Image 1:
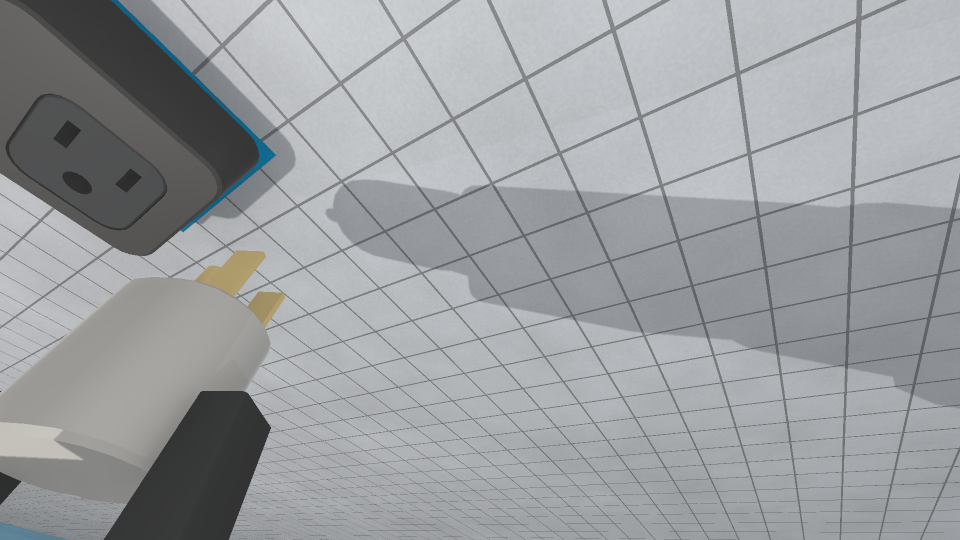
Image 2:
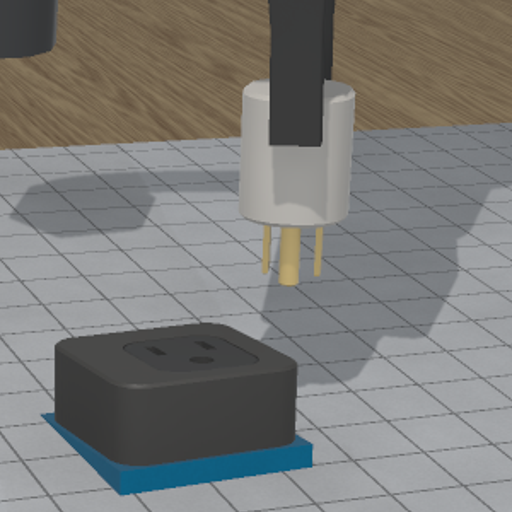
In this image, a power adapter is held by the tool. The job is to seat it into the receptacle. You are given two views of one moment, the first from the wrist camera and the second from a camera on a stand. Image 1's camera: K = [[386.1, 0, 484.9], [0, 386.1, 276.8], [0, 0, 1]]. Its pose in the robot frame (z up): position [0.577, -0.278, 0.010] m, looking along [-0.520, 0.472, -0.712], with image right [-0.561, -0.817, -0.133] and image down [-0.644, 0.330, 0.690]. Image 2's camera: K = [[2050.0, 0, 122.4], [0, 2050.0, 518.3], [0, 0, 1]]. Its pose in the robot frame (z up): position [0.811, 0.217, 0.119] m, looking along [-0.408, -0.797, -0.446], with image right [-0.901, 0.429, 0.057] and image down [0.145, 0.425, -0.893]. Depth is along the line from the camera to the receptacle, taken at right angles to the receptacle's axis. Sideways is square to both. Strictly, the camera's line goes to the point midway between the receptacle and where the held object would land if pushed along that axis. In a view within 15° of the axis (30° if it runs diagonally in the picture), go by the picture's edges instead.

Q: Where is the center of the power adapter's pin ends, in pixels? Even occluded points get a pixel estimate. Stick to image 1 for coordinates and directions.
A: (242, 272)
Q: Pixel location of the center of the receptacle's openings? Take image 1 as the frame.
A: (88, 170)
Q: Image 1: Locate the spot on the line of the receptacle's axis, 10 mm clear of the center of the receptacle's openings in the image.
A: (49, 191)
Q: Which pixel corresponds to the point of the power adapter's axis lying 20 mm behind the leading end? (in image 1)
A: (187, 337)
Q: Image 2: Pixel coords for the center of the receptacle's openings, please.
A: (190, 353)
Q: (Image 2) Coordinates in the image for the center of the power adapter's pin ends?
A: (290, 277)
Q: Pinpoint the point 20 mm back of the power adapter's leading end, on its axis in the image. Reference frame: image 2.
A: (294, 196)
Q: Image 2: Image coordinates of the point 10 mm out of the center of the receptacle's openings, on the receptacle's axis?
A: (191, 311)
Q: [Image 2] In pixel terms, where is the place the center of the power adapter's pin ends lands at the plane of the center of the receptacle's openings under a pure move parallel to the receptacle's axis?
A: (288, 321)
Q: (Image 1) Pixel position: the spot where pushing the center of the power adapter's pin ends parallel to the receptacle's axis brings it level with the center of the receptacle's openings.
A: (263, 245)
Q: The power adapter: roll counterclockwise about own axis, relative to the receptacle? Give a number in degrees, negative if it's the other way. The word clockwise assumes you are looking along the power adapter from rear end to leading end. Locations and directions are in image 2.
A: -33
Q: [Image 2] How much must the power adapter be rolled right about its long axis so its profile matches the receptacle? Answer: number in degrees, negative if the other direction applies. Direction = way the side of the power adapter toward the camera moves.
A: 33
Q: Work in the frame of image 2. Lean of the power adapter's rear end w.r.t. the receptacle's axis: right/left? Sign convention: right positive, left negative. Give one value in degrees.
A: 1
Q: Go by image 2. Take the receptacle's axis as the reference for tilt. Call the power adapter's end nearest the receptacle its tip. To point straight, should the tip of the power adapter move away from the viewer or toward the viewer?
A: toward
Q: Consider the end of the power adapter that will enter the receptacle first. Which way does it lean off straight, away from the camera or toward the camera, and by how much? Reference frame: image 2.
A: Away from the camera, 2°
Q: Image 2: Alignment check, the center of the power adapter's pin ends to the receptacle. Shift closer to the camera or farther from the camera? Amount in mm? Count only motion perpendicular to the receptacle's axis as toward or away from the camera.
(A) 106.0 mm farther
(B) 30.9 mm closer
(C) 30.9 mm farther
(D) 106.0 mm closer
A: B
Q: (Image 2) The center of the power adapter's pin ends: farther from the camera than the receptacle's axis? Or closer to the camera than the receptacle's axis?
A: farther
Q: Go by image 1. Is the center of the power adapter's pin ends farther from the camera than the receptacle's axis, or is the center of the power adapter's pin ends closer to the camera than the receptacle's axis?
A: closer
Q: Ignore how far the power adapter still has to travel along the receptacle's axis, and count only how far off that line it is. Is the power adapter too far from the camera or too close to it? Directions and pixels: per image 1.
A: Too close to the camera, by 16.9 mm.
